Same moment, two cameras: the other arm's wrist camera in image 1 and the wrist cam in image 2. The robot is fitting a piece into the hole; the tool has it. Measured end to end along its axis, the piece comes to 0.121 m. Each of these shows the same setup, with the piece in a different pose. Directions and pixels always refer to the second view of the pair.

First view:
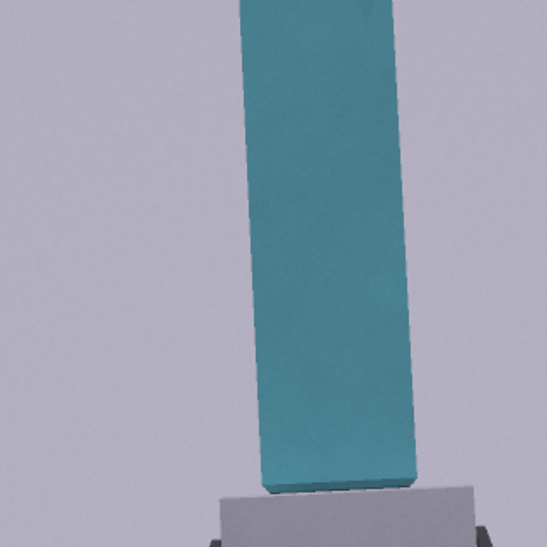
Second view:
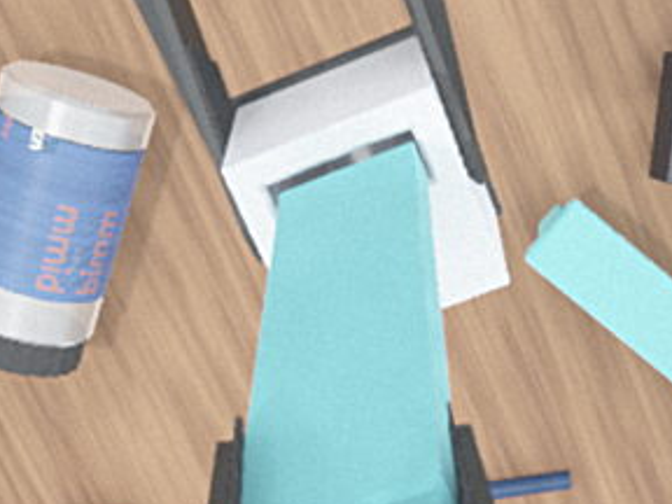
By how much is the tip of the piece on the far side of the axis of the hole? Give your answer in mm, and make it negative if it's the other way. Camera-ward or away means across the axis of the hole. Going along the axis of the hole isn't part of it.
-0.4
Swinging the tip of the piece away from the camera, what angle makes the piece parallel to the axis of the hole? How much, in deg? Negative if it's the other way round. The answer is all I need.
0

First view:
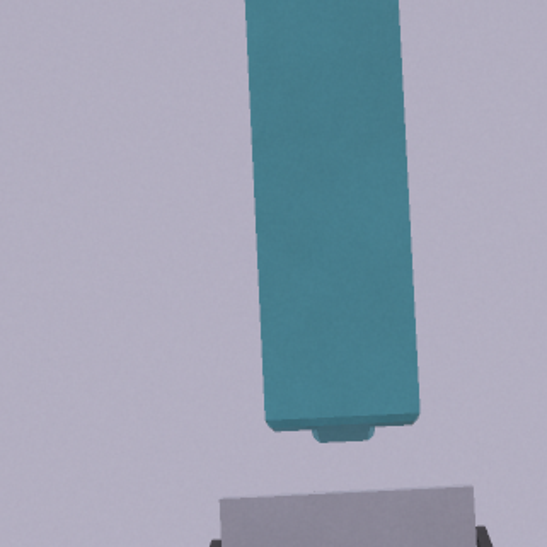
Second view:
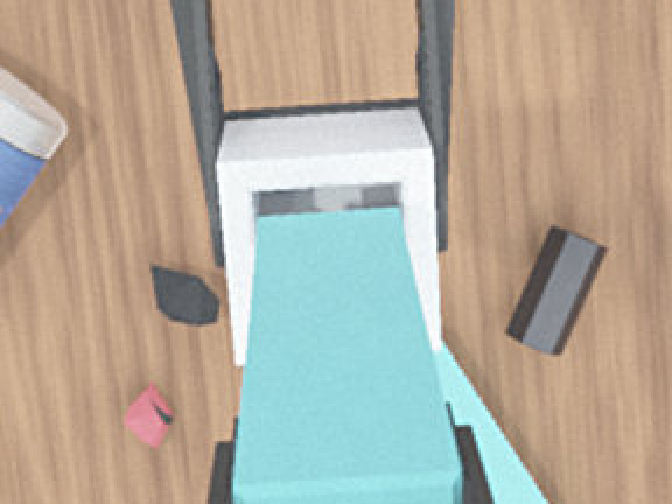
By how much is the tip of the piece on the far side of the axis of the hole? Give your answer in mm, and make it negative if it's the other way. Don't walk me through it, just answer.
0.0
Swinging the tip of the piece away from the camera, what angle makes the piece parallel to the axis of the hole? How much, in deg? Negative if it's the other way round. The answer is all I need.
0

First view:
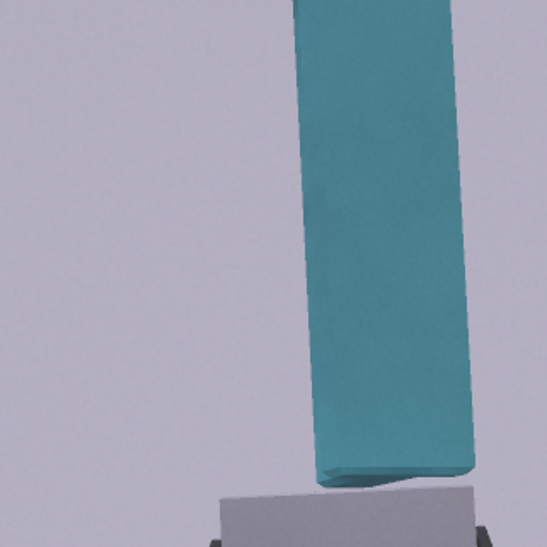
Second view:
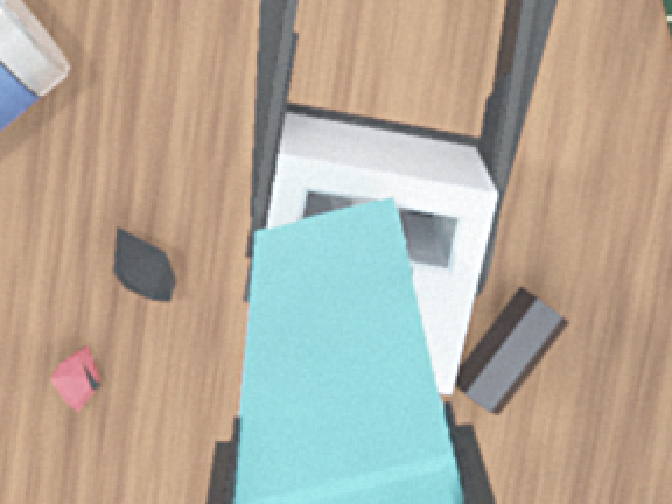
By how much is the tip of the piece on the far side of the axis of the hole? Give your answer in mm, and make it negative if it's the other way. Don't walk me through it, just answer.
-1.8
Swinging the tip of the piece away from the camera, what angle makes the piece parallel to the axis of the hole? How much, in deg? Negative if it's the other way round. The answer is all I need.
0
